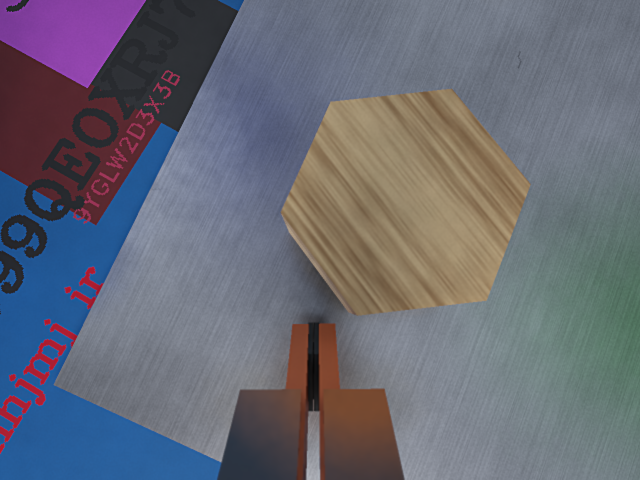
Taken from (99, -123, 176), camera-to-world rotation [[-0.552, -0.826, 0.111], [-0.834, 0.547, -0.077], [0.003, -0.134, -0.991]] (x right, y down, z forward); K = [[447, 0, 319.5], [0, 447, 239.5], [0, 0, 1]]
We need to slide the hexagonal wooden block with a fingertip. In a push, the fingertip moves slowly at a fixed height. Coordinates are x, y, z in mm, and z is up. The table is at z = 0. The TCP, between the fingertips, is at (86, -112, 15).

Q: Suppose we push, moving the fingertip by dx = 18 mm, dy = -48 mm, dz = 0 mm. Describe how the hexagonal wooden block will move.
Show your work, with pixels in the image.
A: The push goes from (314, 349) to (397, 231).
In the image, it goes mostly up.
The center of mass is at (395, 211). Projected to the push's height, it's at (392, 214).
The push's line passes right of the center of mass.
Pushing up, right of the center of mass, turns it counterclockwise.
Answer: It slides, and turns counterclockwise by about 15° (seen from above).

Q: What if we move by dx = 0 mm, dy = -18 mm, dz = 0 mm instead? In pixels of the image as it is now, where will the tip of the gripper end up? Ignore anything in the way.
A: (357, 320)

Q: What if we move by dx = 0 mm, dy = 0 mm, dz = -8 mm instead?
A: (314, 347)
